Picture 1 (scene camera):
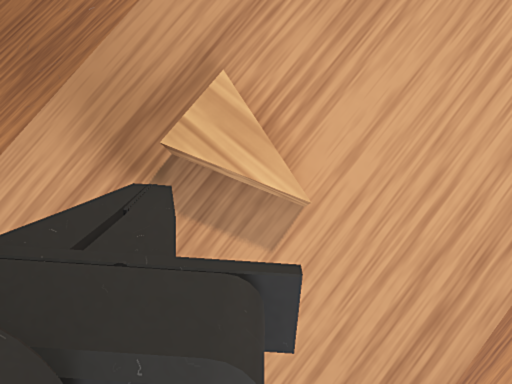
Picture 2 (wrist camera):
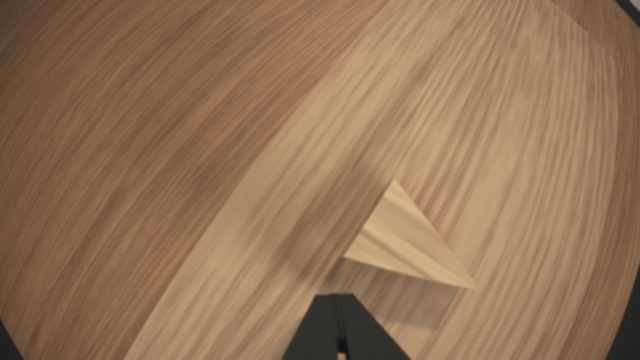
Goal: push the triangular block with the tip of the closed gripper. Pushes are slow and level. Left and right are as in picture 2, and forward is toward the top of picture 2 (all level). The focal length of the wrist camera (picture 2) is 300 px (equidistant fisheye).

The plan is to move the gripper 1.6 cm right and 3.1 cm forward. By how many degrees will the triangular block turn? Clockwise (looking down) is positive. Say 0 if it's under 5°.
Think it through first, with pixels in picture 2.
The push goes from (333, 300) to (366, 236).
In picture 2, it goes mostly up.
The center of mass is at (402, 244).
The push's line passes left of the center of mass.
Pushing up, left of the center of mass, turns it clockwise.
Answer: 27
